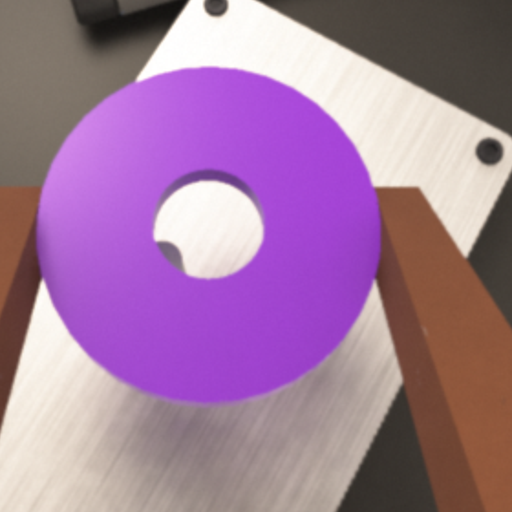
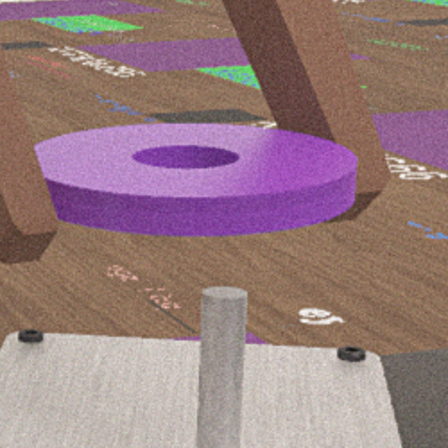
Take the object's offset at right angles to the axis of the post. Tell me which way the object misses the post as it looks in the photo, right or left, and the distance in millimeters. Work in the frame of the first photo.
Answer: Right, 8.1 millimeters
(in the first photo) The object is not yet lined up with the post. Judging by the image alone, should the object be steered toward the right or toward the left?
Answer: Toward the left
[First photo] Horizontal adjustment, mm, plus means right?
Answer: -8.1 mm
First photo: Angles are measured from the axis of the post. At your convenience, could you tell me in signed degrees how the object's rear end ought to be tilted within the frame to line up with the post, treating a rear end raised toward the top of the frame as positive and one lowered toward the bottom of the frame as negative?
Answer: -2°
